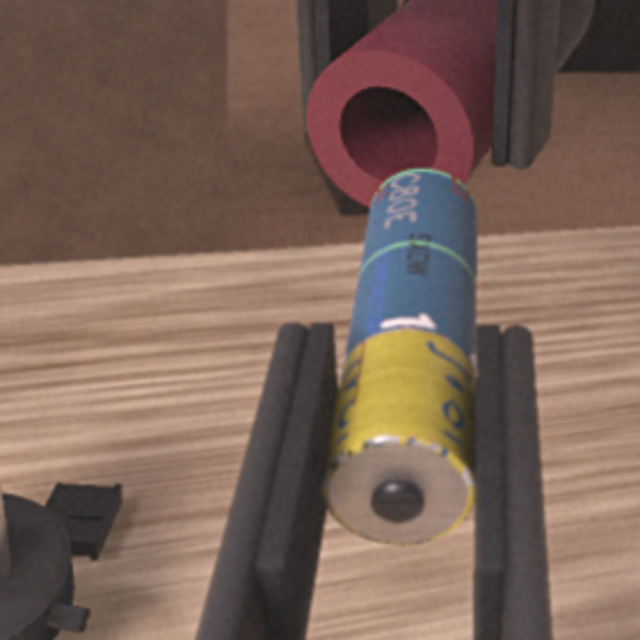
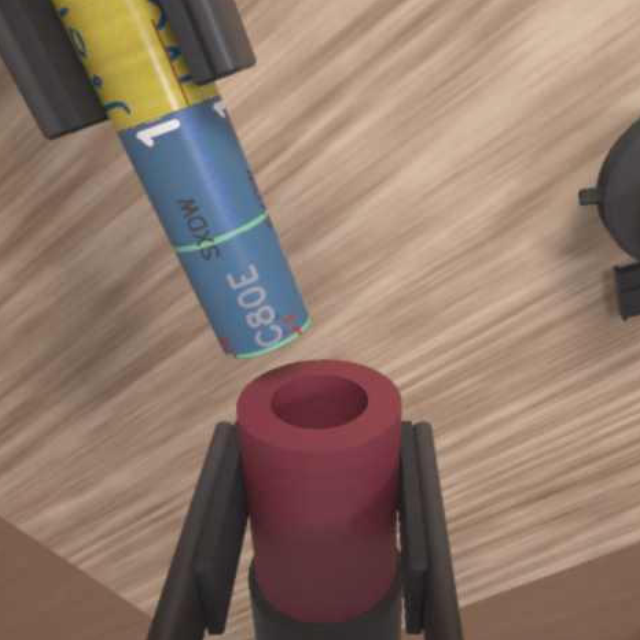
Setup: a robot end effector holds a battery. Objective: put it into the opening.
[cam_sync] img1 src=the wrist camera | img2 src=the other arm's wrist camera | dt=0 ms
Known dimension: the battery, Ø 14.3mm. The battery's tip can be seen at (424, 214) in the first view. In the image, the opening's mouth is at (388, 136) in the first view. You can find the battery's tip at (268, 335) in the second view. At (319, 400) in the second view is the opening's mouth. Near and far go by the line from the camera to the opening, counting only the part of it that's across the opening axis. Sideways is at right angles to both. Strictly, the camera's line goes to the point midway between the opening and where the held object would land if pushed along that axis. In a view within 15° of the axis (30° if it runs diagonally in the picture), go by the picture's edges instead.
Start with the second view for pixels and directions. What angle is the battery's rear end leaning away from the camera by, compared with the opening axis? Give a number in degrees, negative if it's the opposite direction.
4
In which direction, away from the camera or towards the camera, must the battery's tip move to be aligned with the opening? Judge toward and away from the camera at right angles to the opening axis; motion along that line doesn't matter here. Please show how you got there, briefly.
The second view: leading end at (268, 335), opening at (319, 400)
The first view: leading end at (424, 214), opening at (388, 136)
Let g be the gap along the axis, d the offset away from the second view's camera, and s the offset to the right in the second view
s ≈ -7.2 mm
In the second view it looks 10.3 mm out along the axis: 0.83 g + 0.55 d + 0.03 s = 10.3
In the first view it looks 10.6 mm across the axis (right is positive): 0.73 d - 0.68 s = 10.6
Solving: g = 7.5 mm, d = 7.8 mm
Answer: Towards
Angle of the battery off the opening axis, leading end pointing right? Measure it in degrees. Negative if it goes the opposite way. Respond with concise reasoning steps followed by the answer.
Leading end at (268, 335)
30 mm back along its center line: (182, 143)
If it were straight, that would be at (250, 132)
The difference has a component of 71.1 px left
At about 7.74 px/mm, that's 71.1 / 7.74 = 9.2 mm
Its rear end leans asin(9.2 / 30) = 18° that way, so its leading end points right
Answer: 18
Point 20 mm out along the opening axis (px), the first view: (324, 202)
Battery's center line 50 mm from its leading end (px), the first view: (398, 496)
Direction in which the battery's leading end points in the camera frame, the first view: [-0.02, -0.54, 0.84]
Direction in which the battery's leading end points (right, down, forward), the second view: [0.31, 0.84, 0.44]
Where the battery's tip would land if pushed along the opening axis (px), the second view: (271, 376)
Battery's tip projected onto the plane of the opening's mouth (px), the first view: (443, 189)
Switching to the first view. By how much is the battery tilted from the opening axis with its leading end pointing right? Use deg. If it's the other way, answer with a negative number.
-16
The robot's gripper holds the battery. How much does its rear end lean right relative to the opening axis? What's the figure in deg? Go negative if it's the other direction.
16
